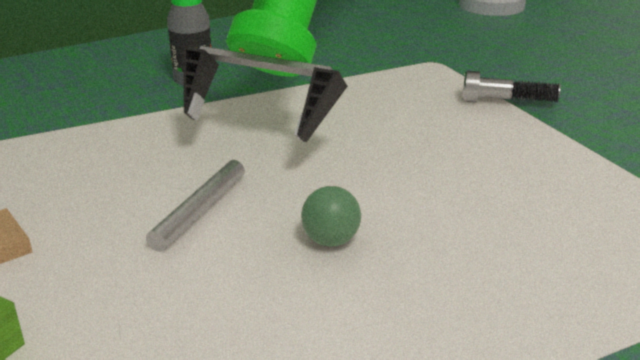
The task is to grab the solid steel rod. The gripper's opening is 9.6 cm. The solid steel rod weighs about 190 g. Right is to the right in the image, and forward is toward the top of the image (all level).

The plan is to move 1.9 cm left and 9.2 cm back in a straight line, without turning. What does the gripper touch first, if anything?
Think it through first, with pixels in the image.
Path of the gripper's tip: (243, 127) to (204, 183)
Height above the table: 3.8 cm to 3.8 cm
Nothing is in the way.
Answer: Nothing
